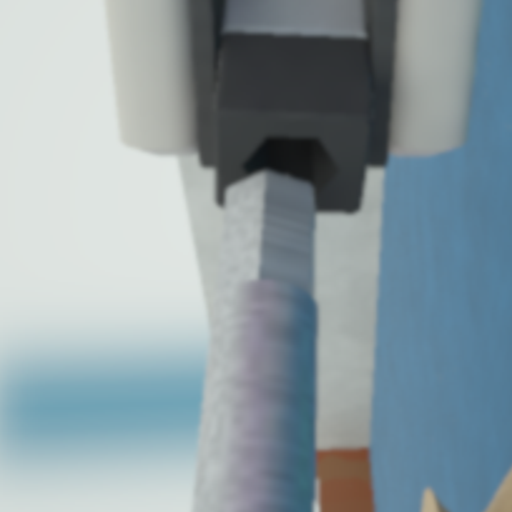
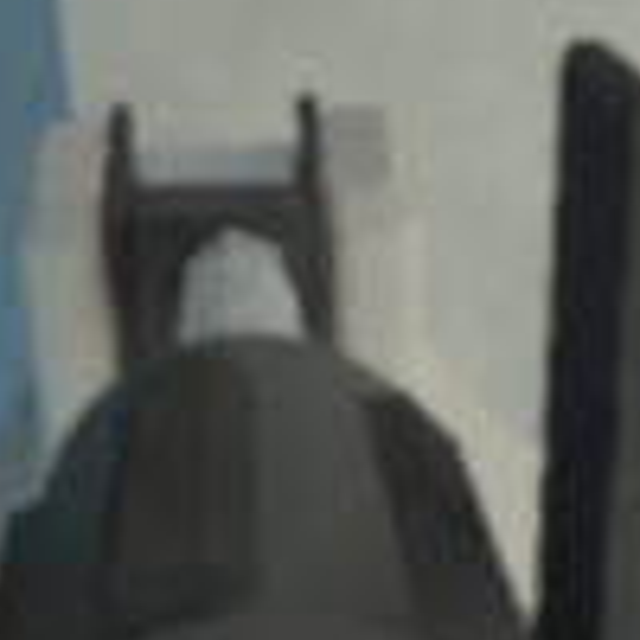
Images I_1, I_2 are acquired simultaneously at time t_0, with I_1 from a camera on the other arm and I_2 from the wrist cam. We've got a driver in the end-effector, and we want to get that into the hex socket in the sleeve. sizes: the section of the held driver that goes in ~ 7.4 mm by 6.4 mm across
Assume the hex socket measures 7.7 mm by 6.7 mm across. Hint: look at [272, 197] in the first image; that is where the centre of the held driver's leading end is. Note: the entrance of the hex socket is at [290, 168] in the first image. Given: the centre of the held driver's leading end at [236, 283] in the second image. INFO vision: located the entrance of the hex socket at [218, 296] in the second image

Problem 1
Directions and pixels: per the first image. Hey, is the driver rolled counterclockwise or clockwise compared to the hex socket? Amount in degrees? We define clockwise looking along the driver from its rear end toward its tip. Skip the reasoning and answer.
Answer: 21 degrees clockwise
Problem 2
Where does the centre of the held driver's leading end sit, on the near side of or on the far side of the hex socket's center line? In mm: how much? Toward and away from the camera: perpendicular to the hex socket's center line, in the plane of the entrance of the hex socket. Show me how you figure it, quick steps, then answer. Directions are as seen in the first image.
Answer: The first image: tip at [272, 197], hex socket at [290, 168]
The second image: tip at [236, 283], hex socket at [218, 296]
Let g be the gap along the axis, d the offset away from the first image's camera, and s the offset to the right in the first image
s ≈ -1.4 mm
In the first image it looks 2.3 mm out along the axis: 0.71 g + 0.71 d + 0.01 s = 2.3
In the second image it looks -1.0 mm out along the axis: 0.26 g - 0.96 d + 0.07 s = -1.0
Solving: g = 1.8 mm, d = 1.4 mm
Final answer: 1.4 mm to the far side
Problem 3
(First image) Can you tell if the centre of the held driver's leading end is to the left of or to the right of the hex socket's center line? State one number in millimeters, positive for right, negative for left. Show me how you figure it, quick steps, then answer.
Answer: Tip at [272, 197], hex socket at [290, 168]
Gap along the axis ≈ 1.8 mm
Pushed straight in, it lands at [273, 180]
Its miss has a component of 17.5 px left
Scale that way ≈ 12.88 px/mm
Offset = 17.5 / 12.88 = 1.4 mm
Final answer: -1.4
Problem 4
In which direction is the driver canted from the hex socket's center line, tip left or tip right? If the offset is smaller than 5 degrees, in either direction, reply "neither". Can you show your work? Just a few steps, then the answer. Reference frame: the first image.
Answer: Tip at [272, 197]
20 mm back along its center line: [257, 445]
If it were straight, that would be at [262, 434]
The difference has a component of 4.9 px left
At about 16.16 px/mm, that's 4.9 / 16.16 = 0.3 mm
Its rear end leans asin(0.3 / 20) = 1° that way, so its tip points right
Final answer: neither
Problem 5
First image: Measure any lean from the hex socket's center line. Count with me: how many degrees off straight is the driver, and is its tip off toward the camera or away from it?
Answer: 4 degrees, toward the camera.
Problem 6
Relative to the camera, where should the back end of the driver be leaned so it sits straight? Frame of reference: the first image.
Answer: Toward the camera
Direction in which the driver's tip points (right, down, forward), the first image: [0.03, -0.78, 0.62]
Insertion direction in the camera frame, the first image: [0.01, -0.73, 0.68]
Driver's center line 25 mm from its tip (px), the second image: [241, 364]
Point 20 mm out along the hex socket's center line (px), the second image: [215, 384]
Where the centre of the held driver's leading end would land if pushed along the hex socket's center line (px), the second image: [237, 276]
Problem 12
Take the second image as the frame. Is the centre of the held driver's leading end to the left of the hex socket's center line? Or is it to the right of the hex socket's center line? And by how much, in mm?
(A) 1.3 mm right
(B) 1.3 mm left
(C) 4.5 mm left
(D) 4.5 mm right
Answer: A
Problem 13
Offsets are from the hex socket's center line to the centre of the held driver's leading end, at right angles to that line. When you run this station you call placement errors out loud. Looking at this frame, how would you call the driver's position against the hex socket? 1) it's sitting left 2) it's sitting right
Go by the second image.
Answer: 2
